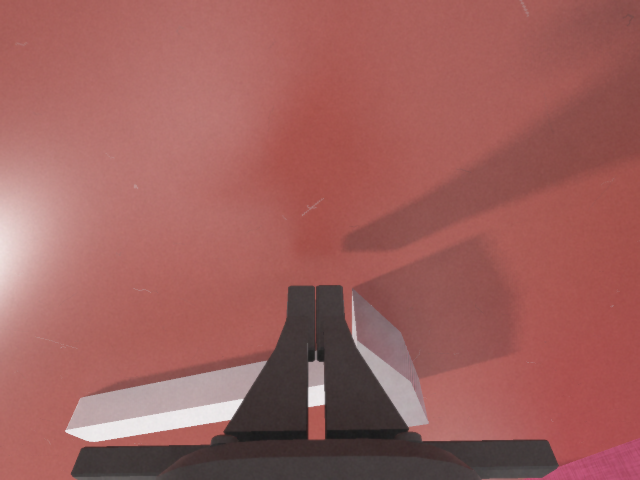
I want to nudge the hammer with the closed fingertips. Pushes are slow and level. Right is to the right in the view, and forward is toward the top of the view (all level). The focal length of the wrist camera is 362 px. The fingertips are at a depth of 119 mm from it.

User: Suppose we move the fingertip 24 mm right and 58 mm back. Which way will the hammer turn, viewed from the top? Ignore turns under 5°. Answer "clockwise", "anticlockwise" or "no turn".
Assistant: clockwise

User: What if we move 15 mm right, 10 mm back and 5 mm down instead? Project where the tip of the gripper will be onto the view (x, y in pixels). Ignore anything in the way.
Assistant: (356, 299)
